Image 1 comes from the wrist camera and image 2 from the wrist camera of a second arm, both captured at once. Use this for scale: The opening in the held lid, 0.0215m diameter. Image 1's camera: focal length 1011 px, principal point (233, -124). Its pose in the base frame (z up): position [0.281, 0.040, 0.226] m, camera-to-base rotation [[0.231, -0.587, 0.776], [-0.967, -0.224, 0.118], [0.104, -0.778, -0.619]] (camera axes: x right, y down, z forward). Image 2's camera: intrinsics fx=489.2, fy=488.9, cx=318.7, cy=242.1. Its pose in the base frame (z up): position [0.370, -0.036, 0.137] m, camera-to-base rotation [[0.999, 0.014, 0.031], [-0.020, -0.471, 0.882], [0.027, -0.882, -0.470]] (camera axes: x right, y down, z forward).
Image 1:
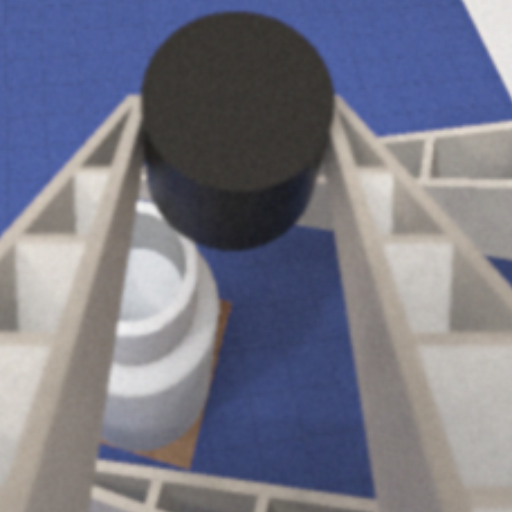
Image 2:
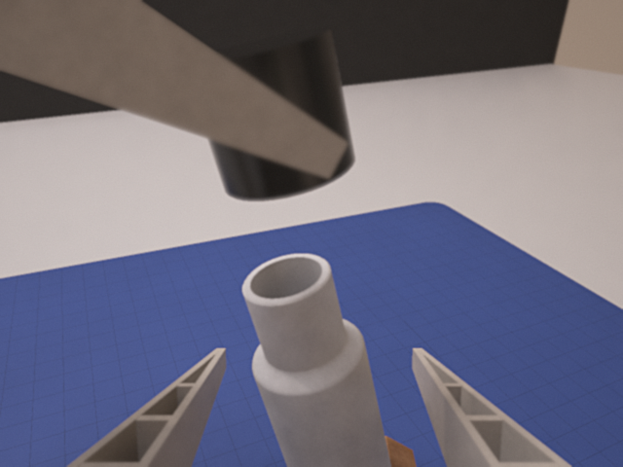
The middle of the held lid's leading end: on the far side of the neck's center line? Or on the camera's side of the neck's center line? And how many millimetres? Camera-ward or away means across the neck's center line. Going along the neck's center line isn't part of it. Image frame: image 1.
Far side, 4.6 mm
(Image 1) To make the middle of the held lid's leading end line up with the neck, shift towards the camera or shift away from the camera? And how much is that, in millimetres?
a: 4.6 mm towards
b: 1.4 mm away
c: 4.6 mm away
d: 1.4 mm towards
a
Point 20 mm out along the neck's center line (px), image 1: (127, 220)
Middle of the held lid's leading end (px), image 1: (231, 165)
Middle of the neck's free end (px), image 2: (286, 276)
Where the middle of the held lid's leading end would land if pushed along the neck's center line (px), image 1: (223, 235)
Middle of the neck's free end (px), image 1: (132, 264)
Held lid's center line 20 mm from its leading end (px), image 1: (237, 102)
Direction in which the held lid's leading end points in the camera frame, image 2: [0.21, 0.86, 0.46]
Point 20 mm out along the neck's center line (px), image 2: (263, 198)
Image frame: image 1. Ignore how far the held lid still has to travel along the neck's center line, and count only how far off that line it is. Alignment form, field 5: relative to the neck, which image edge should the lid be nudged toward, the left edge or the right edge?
Left edge
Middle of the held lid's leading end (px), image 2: (289, 172)
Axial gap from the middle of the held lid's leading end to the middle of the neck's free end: 28.9 mm
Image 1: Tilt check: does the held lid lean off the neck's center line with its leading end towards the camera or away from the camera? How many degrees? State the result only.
0°
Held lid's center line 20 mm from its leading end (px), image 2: (260, 57)
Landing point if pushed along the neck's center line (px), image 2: (322, 301)
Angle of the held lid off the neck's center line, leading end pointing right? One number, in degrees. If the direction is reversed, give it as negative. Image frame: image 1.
0
